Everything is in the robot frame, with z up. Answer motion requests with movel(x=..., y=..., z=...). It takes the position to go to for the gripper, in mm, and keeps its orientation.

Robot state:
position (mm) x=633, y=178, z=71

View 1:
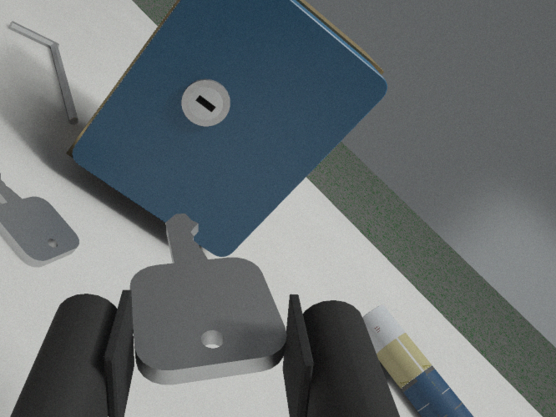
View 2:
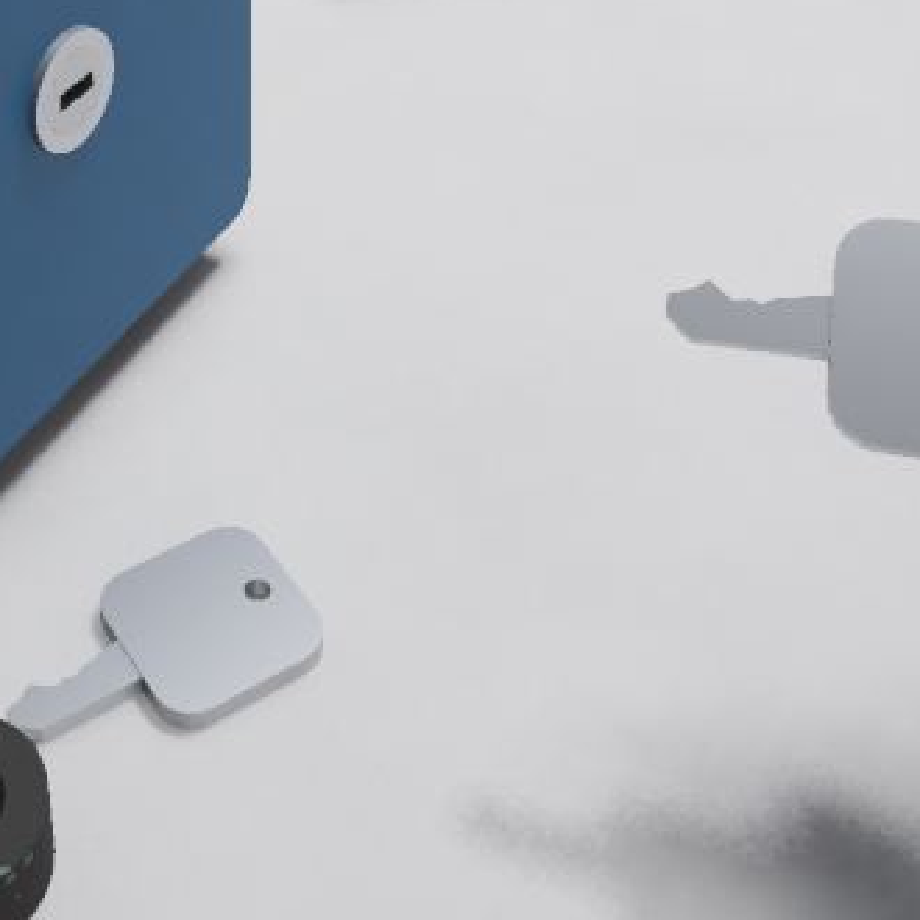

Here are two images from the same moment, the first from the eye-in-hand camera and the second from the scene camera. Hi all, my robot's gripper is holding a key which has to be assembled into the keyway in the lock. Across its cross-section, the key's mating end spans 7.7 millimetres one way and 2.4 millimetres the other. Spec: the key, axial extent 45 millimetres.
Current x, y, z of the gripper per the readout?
x=633, y=178, z=71
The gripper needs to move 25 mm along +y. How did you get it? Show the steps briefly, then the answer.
Now at x=633, y=178, z=71
Move by x=0, y=25, z=0
x: 633 + 0 = 633
y: 178 + 25 = 203
z: 71 + 0 = 71
So: movel(x=633, y=203, z=71)
